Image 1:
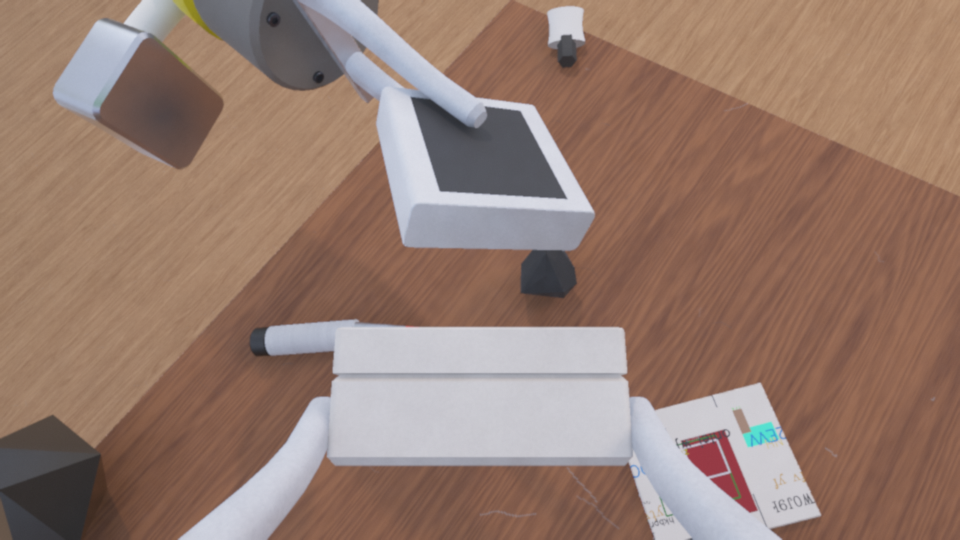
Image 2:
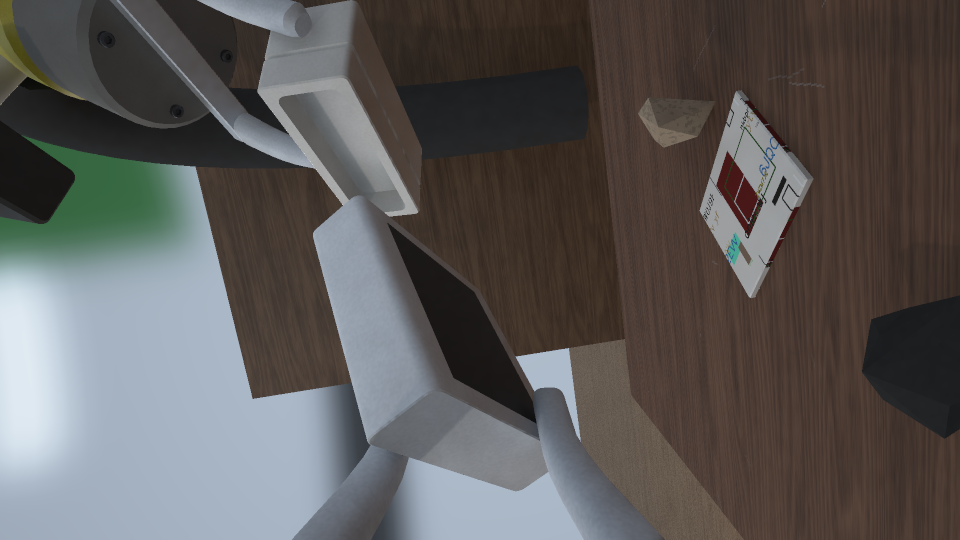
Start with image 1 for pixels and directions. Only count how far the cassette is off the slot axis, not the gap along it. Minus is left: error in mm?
6.1 mm

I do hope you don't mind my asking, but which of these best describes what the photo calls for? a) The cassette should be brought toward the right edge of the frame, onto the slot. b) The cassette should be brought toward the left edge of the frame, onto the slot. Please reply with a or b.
b

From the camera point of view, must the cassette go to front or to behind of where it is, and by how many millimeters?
To front, 16.5 mm

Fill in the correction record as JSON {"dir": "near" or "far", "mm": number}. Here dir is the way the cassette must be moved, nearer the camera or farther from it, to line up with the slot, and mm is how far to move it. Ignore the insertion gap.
{"dir": "near", "mm": 16.5}

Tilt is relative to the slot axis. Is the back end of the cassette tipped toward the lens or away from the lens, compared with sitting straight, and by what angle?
Away from the lens, 25°

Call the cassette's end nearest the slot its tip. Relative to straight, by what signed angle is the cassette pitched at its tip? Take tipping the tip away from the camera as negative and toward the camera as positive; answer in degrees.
+25°

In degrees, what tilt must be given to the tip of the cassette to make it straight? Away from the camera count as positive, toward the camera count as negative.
+25°

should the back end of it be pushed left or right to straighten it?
right

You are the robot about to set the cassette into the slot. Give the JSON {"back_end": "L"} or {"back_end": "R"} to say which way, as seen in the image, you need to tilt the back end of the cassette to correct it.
{"back_end": "R"}
